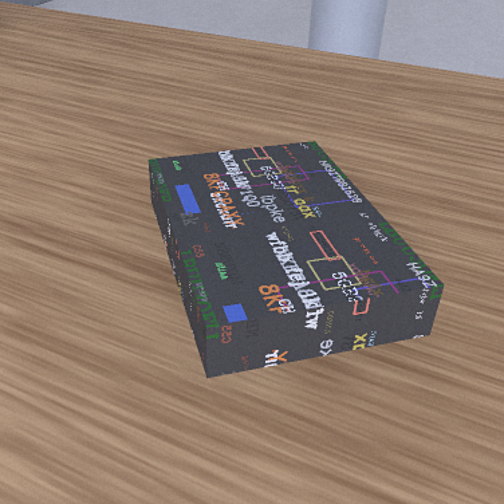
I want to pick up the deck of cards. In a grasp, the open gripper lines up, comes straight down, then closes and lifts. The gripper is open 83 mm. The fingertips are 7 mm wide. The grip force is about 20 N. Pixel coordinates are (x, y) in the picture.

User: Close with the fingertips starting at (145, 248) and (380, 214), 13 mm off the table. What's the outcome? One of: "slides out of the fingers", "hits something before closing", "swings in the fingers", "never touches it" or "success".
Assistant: success
